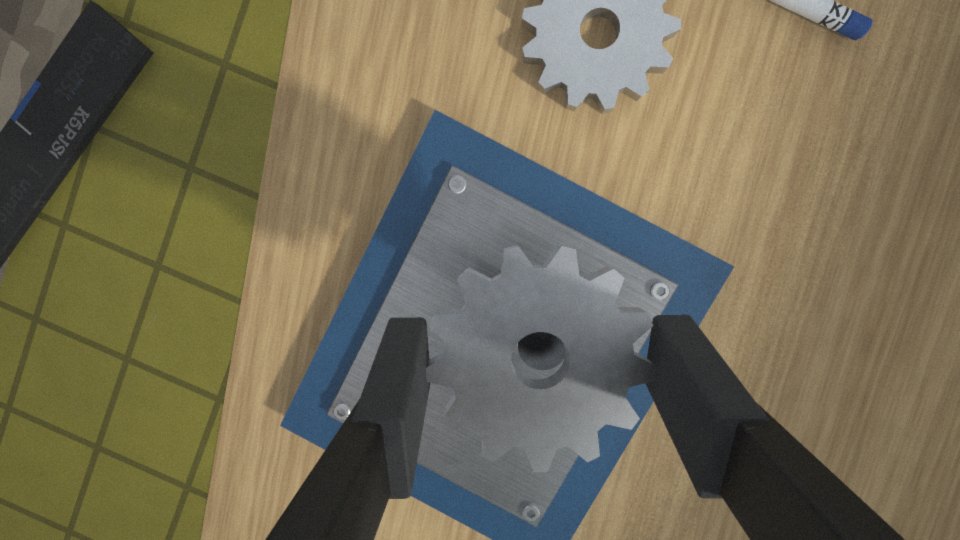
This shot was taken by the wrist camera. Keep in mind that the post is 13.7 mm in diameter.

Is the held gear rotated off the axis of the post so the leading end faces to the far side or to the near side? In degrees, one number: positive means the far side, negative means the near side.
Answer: 0.0
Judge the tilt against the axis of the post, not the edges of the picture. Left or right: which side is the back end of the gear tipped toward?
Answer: Right
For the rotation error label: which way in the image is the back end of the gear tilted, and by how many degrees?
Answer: Right, 2.8°
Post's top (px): [542, 346]
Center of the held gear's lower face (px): [537, 352]
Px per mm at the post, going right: 3.6
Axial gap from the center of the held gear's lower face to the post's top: 5.9 mm
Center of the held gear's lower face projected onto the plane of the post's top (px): [536, 346]
